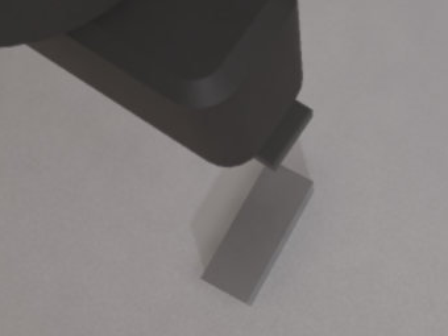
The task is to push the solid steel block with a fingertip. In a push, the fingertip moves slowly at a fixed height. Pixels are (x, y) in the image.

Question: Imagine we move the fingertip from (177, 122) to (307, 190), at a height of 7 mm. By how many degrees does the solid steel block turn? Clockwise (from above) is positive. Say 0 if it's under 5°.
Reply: 45
